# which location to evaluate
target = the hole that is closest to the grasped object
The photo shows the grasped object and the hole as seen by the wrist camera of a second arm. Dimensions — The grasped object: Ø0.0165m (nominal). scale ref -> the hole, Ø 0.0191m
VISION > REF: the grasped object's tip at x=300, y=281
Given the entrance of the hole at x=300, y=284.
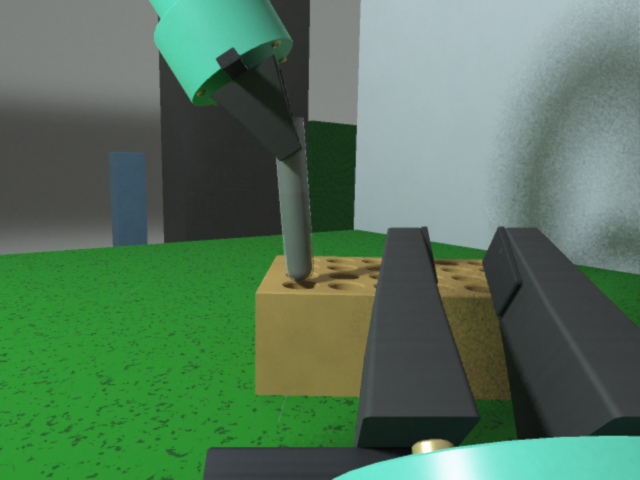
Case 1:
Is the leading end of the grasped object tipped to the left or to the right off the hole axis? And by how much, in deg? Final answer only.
5.1° right

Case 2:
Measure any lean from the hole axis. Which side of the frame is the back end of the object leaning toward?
Left

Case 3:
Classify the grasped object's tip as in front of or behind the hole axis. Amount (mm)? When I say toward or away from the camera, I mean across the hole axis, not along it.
Hard to tell from this view: somewhere between 1.0 mm in front and 9.0 mm behind. I'd look again from closer, or from another side.

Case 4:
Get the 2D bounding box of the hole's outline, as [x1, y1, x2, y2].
[283, 280, 317, 288]

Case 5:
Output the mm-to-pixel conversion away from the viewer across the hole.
0.4

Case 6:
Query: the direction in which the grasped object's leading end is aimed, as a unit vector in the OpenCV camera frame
[0.07, 0.98, 0.16]

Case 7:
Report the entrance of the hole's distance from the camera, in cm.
25.8 cm

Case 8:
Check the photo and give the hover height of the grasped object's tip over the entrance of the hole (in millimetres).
0.3

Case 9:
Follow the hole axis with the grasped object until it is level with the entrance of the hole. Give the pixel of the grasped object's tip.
x=300, y=282
